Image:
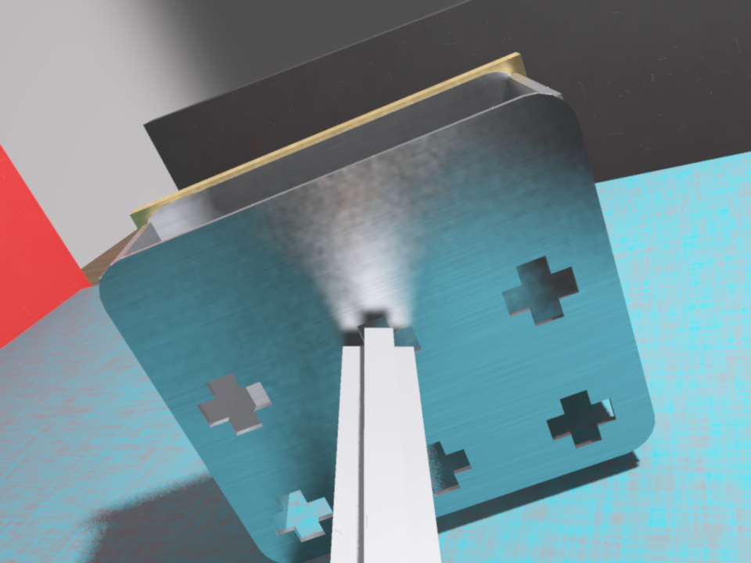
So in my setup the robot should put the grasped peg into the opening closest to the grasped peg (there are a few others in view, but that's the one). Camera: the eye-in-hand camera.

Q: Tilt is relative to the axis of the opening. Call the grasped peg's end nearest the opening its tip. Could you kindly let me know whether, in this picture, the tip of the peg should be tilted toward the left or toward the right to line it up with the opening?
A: The tip should be tilted toward the left.

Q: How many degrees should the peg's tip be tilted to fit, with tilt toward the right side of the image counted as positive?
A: -2°

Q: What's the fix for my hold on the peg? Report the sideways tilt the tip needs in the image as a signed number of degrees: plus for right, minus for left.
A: -2°

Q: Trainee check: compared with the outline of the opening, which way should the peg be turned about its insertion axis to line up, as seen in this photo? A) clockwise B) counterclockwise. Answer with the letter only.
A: B

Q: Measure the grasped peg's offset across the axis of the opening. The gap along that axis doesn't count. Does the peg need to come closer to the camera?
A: No.

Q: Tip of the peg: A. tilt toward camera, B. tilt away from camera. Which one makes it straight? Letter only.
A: B

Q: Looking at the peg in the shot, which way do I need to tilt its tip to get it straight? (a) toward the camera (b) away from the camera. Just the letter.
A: b

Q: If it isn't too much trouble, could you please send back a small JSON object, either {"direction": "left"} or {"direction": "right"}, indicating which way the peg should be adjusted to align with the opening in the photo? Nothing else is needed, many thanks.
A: {"direction": "right"}

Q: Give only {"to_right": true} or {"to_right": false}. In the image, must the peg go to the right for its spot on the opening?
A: {"to_right": true}

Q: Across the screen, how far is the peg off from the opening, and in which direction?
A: 1.9 mm to the left
